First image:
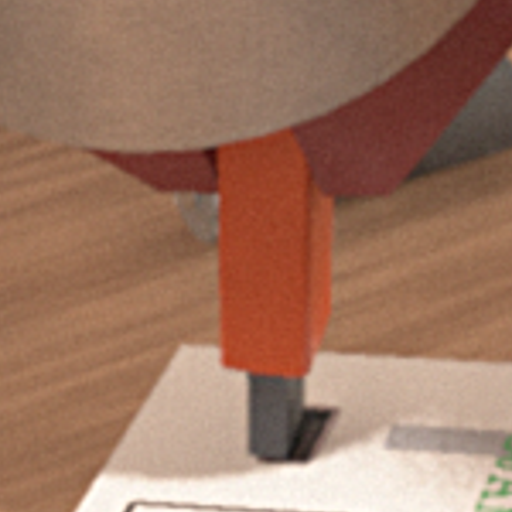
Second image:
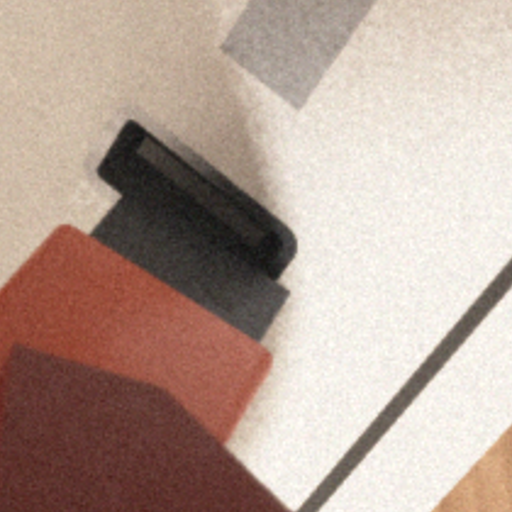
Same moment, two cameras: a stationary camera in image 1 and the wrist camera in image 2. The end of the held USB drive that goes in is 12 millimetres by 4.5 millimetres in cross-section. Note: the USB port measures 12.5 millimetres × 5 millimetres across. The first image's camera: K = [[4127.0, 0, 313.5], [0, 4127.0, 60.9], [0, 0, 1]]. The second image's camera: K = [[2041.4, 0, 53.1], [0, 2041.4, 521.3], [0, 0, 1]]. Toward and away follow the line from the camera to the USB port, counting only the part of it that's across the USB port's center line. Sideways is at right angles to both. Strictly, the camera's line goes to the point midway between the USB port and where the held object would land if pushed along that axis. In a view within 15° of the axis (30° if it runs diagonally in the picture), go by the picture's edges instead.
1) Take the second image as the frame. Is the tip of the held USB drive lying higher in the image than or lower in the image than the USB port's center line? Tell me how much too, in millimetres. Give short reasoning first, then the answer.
Tip at (194, 265), USB port at (188, 206)
Gap along the axis ≈ 2.0 mm
Pushed straight in, it lands at (208, 252)
Its miss has a component of 46.7 px down in the image
Scale that way ≈ 15.99 px/mm
Offset = 46.7 / 15.99 = 2.9 mm
Answer: 2.9 mm lower

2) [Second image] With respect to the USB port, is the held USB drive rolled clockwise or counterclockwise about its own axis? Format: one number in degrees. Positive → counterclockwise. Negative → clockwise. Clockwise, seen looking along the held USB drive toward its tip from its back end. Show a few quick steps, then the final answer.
Across its tip, its midline runs from (113, 213) to (275, 317)
Matched to the USB port, that would run from (115, 209) to (272, 321)
So it's rolled about 4° counterclockwise
Answer: +4

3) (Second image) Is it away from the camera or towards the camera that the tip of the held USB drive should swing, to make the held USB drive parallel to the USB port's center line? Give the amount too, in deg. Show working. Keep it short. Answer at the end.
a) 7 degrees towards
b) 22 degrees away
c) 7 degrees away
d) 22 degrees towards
If it were straight, the held USB drive would be seen about 36° from end-on
It's seen about 29° from end-on
Its back end leans 36 - 29 = 7° towards the camera, so its tip points away from the camera
Answer: a

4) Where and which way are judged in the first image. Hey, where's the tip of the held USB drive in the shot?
(277, 428)

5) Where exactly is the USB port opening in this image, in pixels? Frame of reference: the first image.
(299, 434)

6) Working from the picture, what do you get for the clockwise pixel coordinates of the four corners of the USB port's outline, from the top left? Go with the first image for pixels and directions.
(292, 407), (334, 410), (306, 461), (263, 459)

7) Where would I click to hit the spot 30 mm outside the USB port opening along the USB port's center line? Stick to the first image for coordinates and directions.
(279, 194)

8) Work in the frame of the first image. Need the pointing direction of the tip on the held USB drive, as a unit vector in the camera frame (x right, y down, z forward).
[0.00, 0.86, 0.50]

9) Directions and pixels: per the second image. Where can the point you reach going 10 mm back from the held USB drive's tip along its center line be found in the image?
(144, 333)

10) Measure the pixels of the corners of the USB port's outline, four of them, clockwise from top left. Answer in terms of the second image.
(129, 115), (286, 242), (246, 296), (94, 172)

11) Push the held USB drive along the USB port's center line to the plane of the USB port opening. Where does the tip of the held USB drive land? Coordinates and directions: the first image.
(278, 444)

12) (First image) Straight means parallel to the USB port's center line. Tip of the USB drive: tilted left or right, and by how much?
Left by 4°

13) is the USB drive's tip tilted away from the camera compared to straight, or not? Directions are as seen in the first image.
yes

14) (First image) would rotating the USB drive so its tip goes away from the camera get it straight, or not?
no
